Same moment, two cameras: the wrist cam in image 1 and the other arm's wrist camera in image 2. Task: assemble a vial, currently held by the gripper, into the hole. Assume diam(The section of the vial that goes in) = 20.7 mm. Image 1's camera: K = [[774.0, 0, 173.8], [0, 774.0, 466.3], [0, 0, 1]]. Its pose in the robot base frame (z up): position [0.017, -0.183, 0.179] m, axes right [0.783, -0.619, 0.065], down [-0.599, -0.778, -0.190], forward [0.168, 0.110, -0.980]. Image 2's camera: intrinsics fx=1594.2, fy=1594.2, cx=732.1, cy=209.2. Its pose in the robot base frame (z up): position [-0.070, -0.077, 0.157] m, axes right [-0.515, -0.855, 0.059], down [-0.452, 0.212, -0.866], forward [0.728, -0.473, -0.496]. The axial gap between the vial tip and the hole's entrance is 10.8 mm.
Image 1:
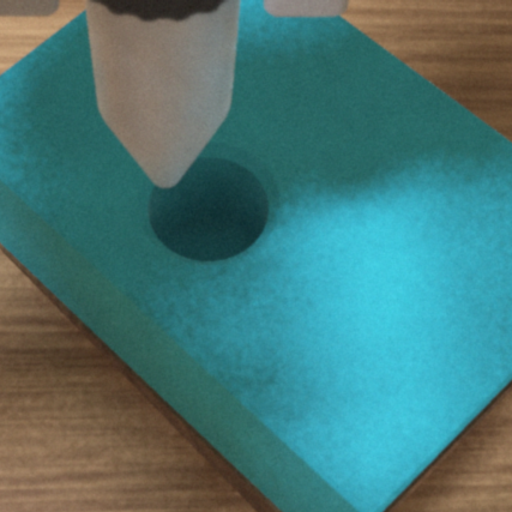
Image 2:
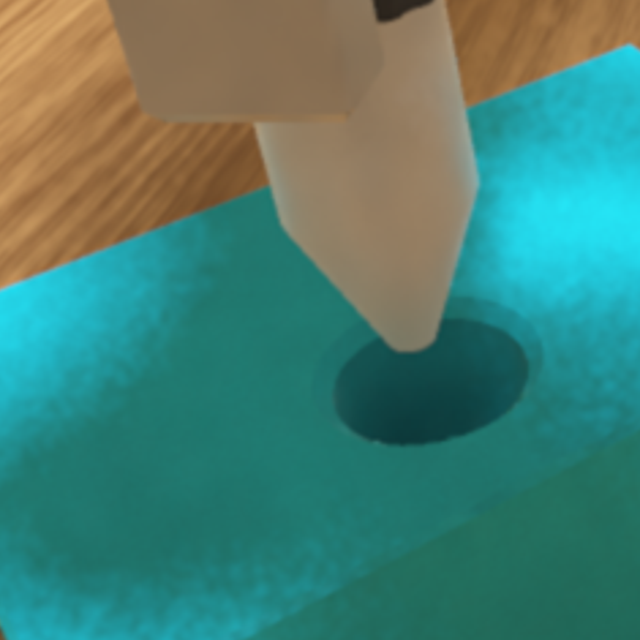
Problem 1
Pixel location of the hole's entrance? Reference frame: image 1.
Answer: [208, 201]
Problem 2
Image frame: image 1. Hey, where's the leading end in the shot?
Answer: [165, 175]
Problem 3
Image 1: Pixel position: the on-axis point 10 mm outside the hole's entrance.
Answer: [209, 167]
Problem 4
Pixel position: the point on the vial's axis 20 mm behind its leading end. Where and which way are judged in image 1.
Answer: [164, 87]
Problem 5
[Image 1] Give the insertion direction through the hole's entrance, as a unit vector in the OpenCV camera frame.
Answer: [0.03, 0.29, 0.96]
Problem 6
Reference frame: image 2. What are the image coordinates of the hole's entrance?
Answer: [428, 366]
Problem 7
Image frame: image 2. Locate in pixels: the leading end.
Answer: [412, 337]
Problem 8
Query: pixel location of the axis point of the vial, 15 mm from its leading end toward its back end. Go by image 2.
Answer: [386, 224]
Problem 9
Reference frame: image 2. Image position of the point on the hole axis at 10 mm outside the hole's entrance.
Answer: [414, 299]
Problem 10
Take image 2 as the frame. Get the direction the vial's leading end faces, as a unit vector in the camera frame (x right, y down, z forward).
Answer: [0.08, 0.84, 0.54]
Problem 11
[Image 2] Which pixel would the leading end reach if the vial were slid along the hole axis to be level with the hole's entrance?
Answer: [427, 411]
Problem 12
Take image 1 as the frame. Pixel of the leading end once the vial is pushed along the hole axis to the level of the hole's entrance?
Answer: [167, 212]
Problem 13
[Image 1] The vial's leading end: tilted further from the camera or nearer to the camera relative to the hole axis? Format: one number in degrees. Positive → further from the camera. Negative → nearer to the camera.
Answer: -2
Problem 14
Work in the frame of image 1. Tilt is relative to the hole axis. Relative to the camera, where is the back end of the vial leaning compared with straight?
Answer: Away from the camera
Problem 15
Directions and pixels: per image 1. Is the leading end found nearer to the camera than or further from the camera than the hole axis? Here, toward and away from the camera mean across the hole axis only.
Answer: nearer
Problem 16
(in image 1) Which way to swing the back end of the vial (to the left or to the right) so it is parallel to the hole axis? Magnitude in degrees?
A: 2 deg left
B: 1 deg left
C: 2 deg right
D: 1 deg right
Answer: A
